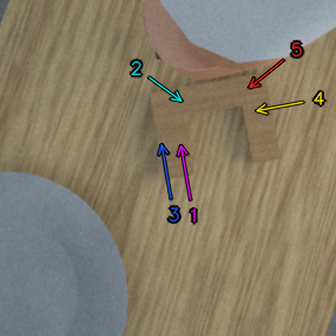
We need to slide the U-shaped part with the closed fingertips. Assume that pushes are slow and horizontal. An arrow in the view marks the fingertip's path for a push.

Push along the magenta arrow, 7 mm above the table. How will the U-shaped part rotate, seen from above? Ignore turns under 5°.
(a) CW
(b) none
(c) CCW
a
